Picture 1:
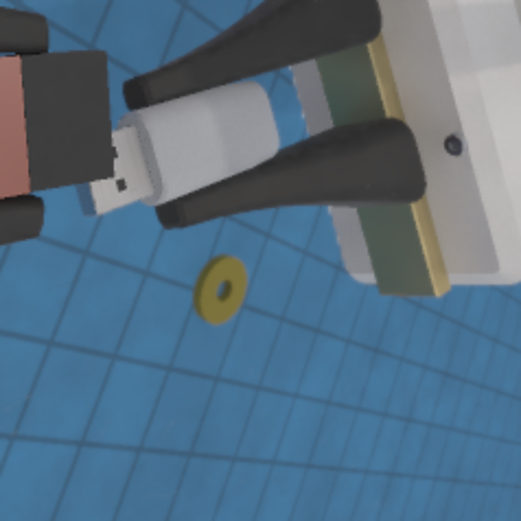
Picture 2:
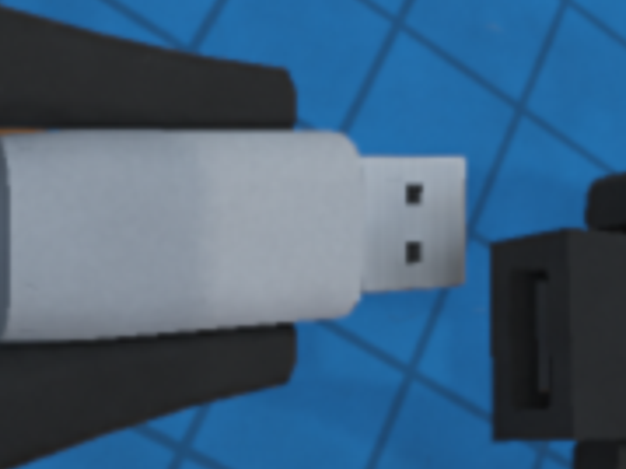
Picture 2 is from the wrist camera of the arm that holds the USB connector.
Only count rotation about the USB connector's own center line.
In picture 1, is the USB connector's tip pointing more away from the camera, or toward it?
toward
